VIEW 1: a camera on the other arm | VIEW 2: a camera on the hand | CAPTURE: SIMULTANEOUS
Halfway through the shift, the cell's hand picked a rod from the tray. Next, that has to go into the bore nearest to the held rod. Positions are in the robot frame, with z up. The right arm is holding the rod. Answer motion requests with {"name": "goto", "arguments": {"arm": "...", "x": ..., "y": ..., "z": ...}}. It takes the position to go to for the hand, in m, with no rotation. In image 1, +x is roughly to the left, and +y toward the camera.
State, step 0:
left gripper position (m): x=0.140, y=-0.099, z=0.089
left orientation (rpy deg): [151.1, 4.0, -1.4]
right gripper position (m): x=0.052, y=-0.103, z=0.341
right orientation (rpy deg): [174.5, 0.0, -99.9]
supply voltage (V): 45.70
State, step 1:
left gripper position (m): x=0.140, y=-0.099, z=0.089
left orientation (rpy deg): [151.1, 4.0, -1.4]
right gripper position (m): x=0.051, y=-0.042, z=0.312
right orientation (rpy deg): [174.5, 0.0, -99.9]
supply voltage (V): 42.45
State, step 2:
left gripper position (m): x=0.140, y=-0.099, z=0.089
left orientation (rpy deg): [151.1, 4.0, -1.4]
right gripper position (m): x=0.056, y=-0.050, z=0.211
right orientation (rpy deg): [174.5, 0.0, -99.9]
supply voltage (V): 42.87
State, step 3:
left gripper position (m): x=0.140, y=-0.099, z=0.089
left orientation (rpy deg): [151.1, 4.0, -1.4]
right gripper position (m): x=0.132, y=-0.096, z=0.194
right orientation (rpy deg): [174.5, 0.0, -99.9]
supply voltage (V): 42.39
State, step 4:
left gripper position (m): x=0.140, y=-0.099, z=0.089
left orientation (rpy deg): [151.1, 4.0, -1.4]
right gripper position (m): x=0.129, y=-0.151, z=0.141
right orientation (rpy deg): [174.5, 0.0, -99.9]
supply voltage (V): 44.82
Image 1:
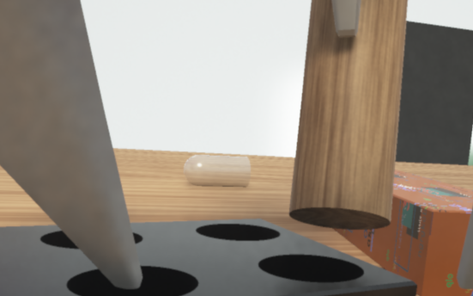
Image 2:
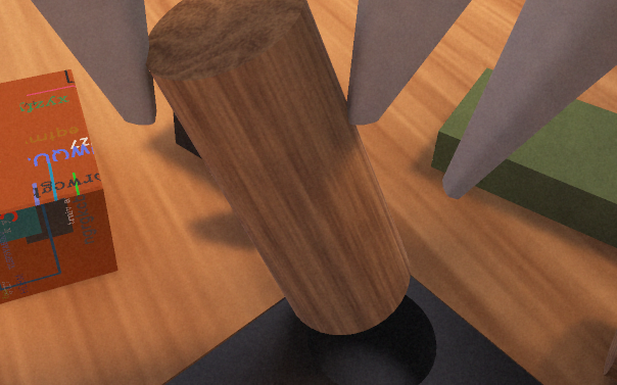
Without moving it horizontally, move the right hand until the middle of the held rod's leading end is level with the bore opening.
{"name": "goto", "arguments": {"arm": "right", "x": 0.129, "y": -0.151, "z": 0.129}}
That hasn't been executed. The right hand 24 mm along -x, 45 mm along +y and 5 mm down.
{"name": "goto", "arguments": {"arm": "right", "x": 0.105, "y": -0.106, "z": 0.136}}
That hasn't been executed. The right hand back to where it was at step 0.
{"name": "goto", "arguments": {"arm": "right", "x": 0.052, "y": -0.103, "z": 0.341}}
